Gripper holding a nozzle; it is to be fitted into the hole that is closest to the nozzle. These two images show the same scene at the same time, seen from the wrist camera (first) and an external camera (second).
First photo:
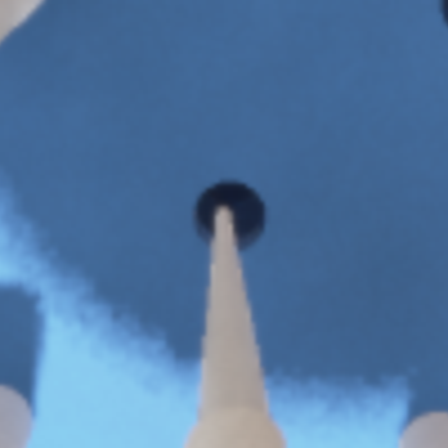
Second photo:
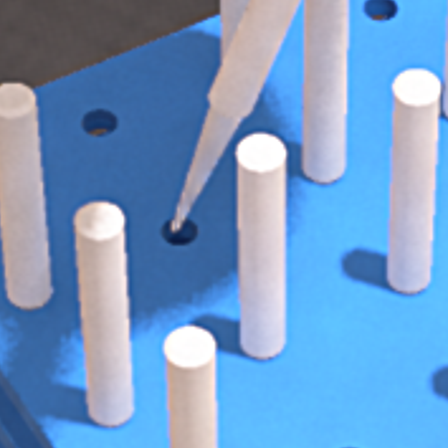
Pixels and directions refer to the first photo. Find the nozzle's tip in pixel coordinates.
(222, 212)
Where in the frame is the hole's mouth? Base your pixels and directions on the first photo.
(229, 216)
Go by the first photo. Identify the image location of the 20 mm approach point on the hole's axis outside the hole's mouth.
(226, 270)
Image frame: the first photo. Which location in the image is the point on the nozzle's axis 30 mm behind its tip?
(232, 401)
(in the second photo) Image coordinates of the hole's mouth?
(179, 231)
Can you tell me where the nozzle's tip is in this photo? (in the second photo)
(174, 228)
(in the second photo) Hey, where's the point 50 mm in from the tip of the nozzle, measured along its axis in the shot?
(253, 49)
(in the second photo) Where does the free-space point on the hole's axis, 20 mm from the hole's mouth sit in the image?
(176, 157)
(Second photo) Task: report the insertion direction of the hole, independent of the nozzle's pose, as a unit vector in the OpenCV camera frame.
[-0.09, 0.59, 0.80]
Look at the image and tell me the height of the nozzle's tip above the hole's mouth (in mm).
1.3 mm
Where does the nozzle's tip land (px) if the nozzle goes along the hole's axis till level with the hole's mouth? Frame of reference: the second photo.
(175, 233)
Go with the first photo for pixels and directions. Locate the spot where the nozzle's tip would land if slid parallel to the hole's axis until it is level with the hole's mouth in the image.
(223, 209)
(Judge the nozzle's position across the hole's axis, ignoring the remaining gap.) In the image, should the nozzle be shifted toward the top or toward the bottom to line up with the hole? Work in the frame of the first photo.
Toward the bottom
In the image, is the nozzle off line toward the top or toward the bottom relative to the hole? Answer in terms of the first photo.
Toward the top
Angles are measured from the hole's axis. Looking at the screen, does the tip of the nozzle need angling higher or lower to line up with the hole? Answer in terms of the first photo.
Lower
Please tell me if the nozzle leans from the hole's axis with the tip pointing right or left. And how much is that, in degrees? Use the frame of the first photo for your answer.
left, 2.3 degrees
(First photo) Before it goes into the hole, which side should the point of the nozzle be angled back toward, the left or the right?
It should be angled back toward the right.
